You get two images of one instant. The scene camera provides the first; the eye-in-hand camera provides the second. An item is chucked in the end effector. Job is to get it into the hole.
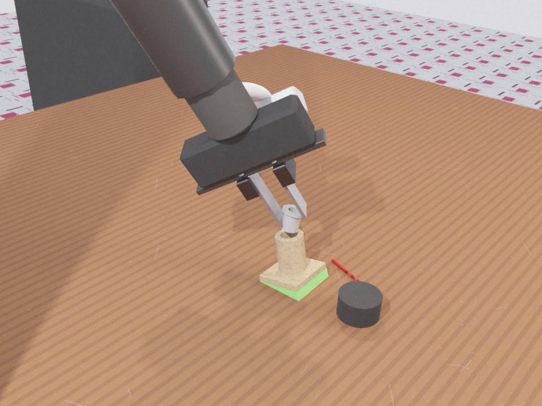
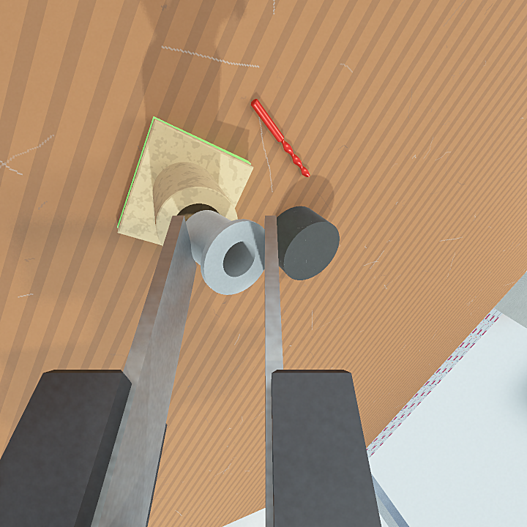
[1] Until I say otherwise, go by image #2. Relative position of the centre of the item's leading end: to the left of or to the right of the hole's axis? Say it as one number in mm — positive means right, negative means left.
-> +0.8
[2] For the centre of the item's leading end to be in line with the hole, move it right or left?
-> left
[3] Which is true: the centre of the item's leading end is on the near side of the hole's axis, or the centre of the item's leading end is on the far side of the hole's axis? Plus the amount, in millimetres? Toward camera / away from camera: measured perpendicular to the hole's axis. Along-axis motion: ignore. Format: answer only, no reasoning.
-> 0.3 mm to the far side
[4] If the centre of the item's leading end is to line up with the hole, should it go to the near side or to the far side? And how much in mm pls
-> 0.3 mm to the near side
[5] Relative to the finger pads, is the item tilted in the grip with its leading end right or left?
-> left
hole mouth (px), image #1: (289, 234)
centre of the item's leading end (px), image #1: (289, 228)
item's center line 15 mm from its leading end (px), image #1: (292, 215)
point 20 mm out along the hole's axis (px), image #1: (286, 216)
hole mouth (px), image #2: (198, 227)
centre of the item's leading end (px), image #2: (204, 234)
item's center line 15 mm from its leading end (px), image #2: (227, 251)
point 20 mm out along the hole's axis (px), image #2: (208, 252)
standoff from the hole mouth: 6.7 mm
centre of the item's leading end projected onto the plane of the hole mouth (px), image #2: (201, 227)
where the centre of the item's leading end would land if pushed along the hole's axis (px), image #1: (289, 234)
